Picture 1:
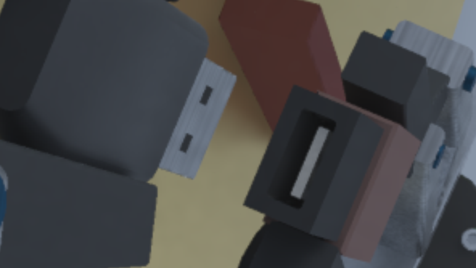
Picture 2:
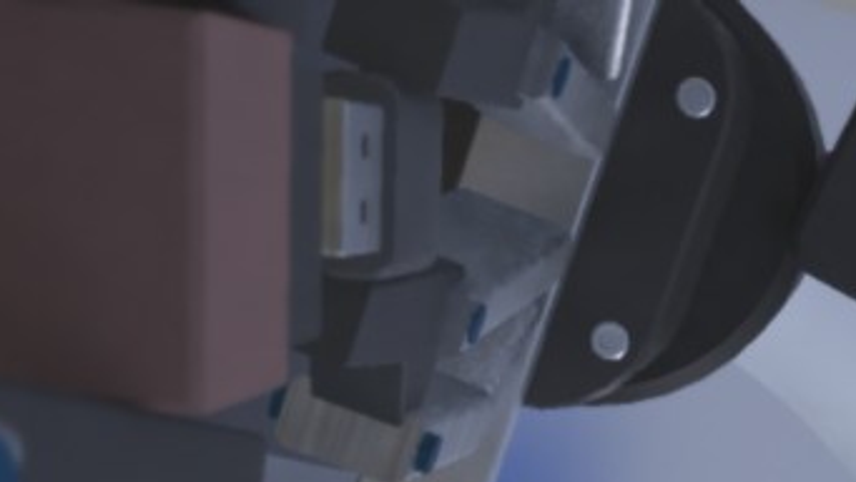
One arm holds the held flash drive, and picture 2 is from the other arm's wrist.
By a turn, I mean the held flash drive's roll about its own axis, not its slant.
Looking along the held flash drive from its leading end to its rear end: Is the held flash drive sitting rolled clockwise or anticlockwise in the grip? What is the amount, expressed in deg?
16 degrees anticlockwise
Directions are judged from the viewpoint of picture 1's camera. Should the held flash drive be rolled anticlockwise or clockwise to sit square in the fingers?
anticlockwise
